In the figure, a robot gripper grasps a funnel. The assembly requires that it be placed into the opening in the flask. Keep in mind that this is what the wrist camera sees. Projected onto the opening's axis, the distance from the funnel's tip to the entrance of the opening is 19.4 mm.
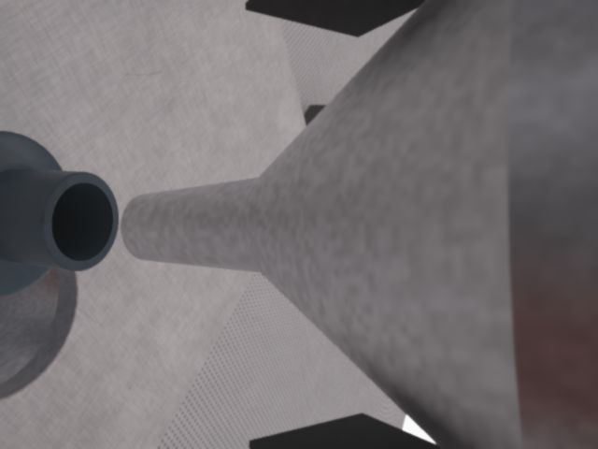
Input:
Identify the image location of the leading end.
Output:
(147, 227)
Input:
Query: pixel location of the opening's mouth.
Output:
(84, 221)
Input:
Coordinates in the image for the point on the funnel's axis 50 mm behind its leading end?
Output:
(441, 221)
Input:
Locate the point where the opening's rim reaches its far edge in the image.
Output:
(112, 224)
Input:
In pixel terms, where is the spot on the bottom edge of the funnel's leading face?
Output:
(145, 260)
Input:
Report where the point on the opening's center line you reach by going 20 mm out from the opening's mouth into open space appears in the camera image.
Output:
(168, 230)
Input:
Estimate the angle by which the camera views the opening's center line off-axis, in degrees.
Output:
44.0°
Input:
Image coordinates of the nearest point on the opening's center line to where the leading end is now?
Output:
(165, 230)
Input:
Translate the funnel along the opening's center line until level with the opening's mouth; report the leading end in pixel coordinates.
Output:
(63, 219)
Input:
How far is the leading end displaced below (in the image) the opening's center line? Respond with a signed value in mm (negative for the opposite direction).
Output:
0
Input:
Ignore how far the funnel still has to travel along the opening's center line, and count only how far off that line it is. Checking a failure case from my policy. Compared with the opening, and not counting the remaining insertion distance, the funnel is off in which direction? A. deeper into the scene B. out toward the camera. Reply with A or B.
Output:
B
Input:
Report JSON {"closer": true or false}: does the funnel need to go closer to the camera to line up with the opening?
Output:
{"closer": false}
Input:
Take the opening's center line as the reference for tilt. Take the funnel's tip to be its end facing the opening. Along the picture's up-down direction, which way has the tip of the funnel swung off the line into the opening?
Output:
Downward
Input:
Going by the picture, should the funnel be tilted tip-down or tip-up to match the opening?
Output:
tip-up
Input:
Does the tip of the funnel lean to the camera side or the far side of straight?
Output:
It leans to the far side, by 7.3°.
